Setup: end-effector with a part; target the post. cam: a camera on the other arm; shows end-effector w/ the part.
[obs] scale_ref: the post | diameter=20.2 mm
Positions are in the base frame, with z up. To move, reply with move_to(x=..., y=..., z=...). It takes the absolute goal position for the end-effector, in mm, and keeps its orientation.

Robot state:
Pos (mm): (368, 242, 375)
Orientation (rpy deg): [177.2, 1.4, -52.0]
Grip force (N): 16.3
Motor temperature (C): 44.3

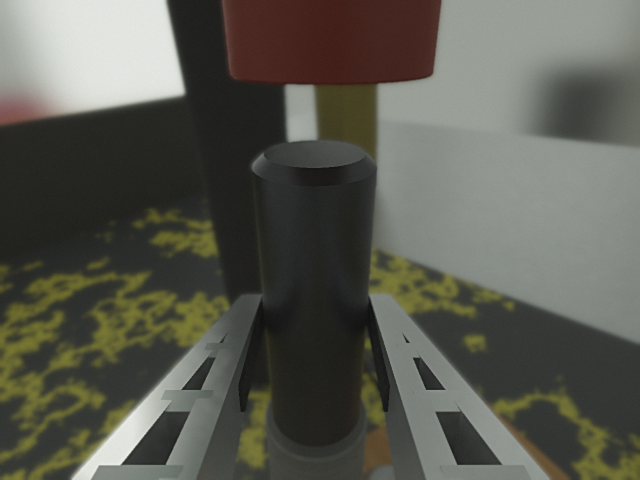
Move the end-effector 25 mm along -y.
move_to(x=368, y=217, z=375)

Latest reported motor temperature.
44.3 C
